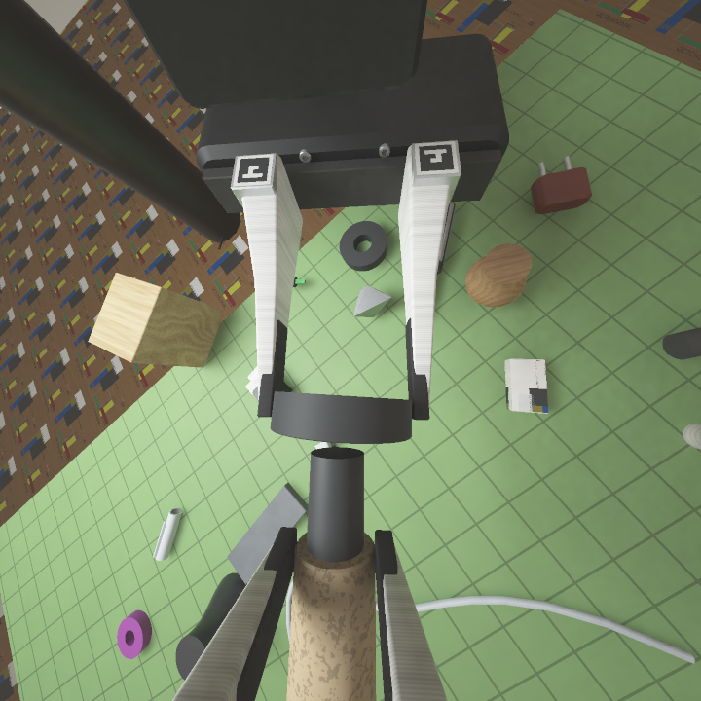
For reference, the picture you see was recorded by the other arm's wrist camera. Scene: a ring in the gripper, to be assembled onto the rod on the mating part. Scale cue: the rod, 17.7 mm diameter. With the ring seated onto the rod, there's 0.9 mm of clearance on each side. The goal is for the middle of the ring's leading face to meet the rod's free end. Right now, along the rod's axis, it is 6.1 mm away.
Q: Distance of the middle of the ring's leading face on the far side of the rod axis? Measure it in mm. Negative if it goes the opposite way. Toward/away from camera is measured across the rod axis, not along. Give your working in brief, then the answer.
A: Leading end at (341, 430), rod at (337, 452)
Gap along the axis ≈ 6.1 mm
Pushed straight on, it lands at (340, 448)
Its miss has a component of 4.0 px to the far side
Scale that way ≈ 0.61 px/mm
Offset = 4.0 / 0.61 = 6.6 mm
Answer: 6.6
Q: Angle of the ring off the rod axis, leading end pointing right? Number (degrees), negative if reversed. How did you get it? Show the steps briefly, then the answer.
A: Leading end at (341, 430)
10 mm back along its center line: (343, 402)
If it were straight, that would be at (341, 402)
The difference has a component of 1.2 px right
At about 2.68 px/mm, that's 1.2 / 2.68 = 0.4 mm
Its back end leans asin(0.4 / 10) = 2° that way, so its leading end points left
Answer: -2
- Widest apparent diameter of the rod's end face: 53 px
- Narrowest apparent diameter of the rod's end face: 12 px
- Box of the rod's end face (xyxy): [310, 447, 363, 458]
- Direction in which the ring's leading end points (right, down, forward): [-0.06, 0.98, -0.21]
